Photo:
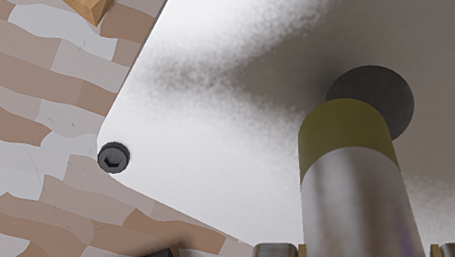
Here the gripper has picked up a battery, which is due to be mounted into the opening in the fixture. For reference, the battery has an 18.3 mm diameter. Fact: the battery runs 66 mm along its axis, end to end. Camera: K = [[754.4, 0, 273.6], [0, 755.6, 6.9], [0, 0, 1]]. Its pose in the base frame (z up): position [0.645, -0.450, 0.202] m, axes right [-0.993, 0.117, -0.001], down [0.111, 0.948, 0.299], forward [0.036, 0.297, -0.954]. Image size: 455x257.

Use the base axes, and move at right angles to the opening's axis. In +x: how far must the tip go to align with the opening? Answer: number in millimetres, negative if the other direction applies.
-6.6

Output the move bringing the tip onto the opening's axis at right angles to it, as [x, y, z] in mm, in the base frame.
[-6.6, -1.0, 0.0]

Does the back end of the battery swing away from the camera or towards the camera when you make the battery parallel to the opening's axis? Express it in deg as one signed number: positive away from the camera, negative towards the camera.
-2

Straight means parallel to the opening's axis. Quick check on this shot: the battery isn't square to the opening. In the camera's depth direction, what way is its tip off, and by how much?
Toward the camera, 2°

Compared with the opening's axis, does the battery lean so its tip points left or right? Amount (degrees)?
0°

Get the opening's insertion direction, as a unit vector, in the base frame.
[0.00, 0.00, -1.00]

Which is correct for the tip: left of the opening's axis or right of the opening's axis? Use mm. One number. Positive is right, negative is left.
-6.7

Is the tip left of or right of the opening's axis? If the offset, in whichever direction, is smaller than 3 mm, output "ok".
Left
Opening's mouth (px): x=369, y=107
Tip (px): x=343, y=138
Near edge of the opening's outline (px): x=360, y=66
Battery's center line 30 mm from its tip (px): x=359, y=230
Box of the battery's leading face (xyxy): [297, 97, 388, 178]
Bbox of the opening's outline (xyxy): [324, 65, 414, 147]
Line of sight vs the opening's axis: 26°
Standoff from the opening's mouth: 11.0 mm
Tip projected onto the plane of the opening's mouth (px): x=338, y=114
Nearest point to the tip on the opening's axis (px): x=375, y=130
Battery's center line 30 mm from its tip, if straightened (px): x=359, y=225
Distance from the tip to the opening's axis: 6.7 mm
